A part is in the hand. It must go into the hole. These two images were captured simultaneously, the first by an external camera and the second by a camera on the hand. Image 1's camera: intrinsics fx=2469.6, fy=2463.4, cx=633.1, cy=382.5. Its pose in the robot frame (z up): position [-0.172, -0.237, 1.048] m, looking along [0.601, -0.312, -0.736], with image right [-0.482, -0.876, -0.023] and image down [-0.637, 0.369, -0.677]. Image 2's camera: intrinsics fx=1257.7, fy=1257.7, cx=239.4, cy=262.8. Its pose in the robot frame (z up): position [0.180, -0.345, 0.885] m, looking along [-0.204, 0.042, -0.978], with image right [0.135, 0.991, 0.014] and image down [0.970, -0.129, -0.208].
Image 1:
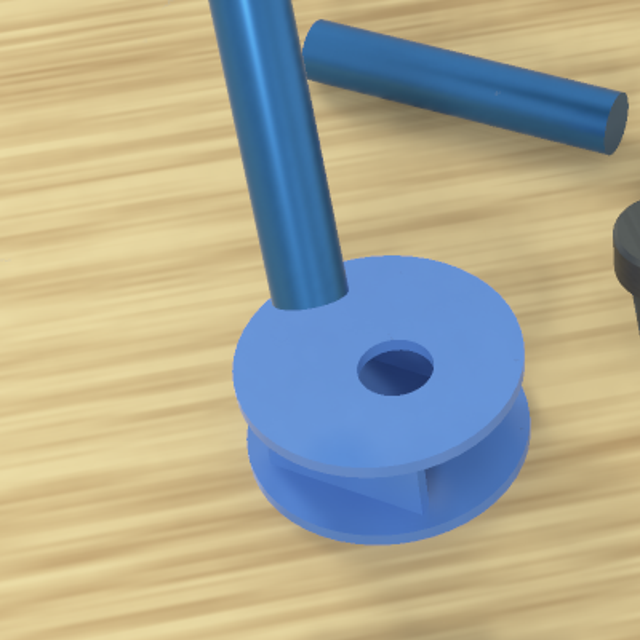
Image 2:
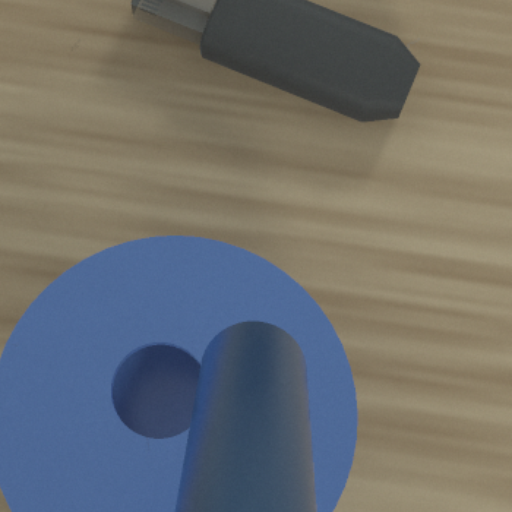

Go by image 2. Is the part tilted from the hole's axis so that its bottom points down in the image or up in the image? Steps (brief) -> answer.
Bottom at (253,372)
30 mm back along its center line: (249,456)
If it were straight, that would be at (259,340)
The difference has a component of 112.5 px down in the image
At about 8.41 px/mm, that's 112.5 / 8.41 = 13.4 mm
Its tail end leans asin(13.4 / 30) = 27° that way, so its bottom points up in the image
So: Up

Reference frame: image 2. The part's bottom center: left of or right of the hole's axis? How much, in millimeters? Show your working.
Bottom at (253,372), hole at (159,390)
Gap along the axis ≈ 26.1 mm
Pushed straight in, it lands at (249,391)
Its miss has a component of 90.2 px right
Scale that way ≈ 6.16 px/mm
Offset = 90.2 / 6.16 = 14.6 mm
So: Right, 14.6 mm

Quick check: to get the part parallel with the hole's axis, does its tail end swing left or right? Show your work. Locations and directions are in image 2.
Bottom at (253,372)
30 mm back along its center line: (249,456)
If it were straight, that would be at (259,340)
The difference has a component of 10.3 px left
At about 8.41 px/mm, that's 10.3 / 8.41 = 1.2 mm
Its tail end leans asin(1.2 / 30) = 2° that way, so its bottom points right
So: Right
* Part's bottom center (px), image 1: (310,296)
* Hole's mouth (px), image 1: (395,367)
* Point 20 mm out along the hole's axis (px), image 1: (385,298)
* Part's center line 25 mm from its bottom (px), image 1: (285,174)
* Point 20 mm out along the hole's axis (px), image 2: (152,375)
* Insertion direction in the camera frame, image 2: [-0.01, 0.21, 0.98]
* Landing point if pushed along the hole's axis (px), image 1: (326,386)
